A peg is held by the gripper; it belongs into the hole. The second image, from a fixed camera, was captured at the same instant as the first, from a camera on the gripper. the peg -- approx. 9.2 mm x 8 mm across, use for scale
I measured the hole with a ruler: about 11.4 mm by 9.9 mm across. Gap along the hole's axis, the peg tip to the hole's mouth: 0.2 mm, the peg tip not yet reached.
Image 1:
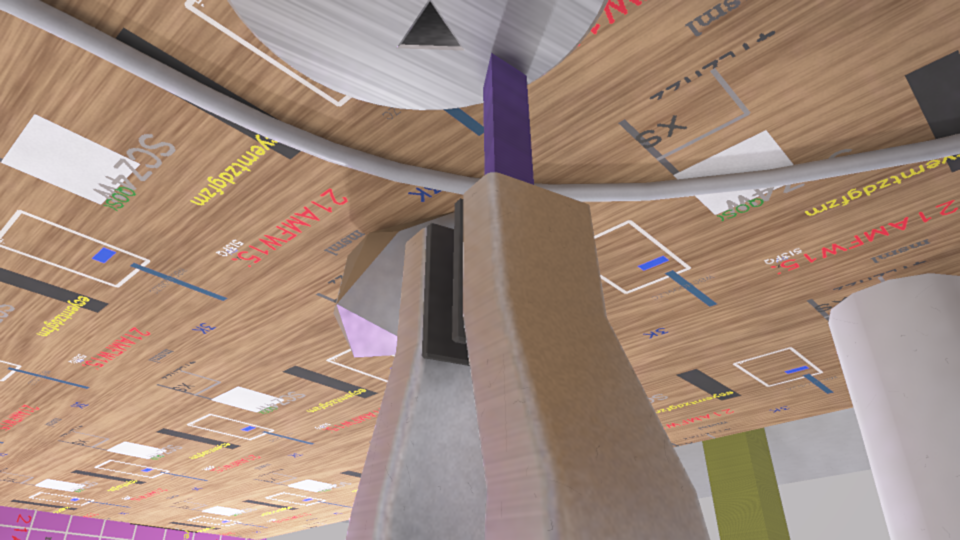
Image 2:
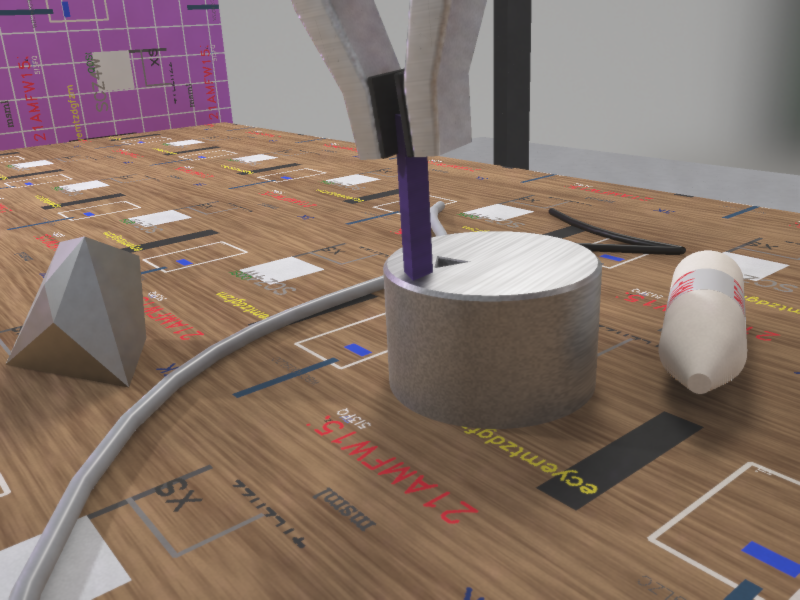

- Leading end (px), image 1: (500,72)
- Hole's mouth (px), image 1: (430,33)
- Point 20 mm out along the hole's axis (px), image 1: (426,112)
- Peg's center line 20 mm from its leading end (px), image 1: (503,151)
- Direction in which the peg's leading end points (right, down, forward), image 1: [-0.01, -0.86, 0.50]
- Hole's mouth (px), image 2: (447,261)
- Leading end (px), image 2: (416,275)
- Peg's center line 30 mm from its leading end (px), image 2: (411,177)
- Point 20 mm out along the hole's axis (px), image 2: (446,200)
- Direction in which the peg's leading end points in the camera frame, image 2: [0.06, 0.93, 0.35]
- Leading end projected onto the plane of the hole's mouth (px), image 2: (416,275)
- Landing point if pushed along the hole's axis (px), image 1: (500,71)

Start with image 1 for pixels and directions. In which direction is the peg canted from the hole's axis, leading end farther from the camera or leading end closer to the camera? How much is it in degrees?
Closer, 1°

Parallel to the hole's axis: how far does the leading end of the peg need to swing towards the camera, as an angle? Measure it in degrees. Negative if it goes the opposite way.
-1

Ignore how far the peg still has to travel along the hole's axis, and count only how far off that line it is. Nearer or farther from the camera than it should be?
farther

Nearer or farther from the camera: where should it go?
nearer

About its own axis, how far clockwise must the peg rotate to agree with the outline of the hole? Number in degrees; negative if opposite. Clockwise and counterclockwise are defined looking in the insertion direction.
23

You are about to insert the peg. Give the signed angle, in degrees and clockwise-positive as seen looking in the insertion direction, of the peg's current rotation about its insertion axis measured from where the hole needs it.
-23°

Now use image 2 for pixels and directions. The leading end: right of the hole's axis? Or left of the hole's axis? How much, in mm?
Left, 10 mm
